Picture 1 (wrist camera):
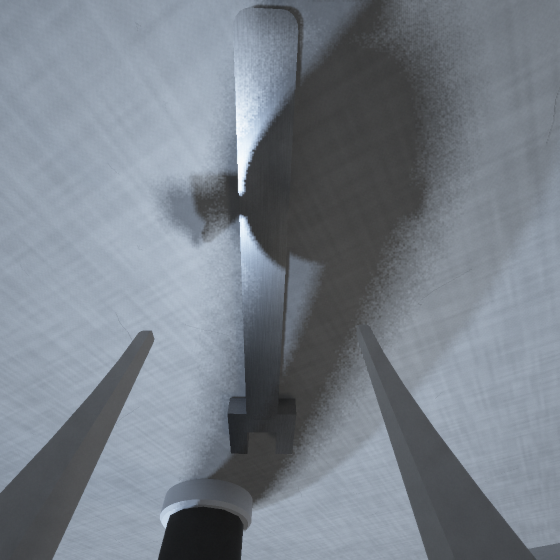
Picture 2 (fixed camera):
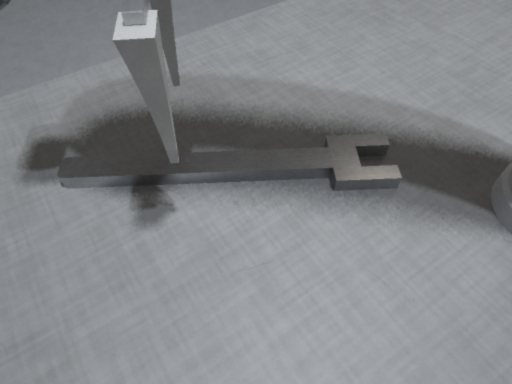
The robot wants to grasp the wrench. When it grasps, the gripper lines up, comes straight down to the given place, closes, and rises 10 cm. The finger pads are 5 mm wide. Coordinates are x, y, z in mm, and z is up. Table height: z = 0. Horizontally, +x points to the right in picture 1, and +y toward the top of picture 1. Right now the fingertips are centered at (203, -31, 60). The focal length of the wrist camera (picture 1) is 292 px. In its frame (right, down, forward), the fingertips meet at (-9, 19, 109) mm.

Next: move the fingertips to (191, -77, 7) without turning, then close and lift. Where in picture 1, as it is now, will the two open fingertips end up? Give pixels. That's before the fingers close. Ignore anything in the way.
(182, 333) and (306, 330)

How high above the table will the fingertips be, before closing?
7 mm

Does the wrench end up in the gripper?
Yes.
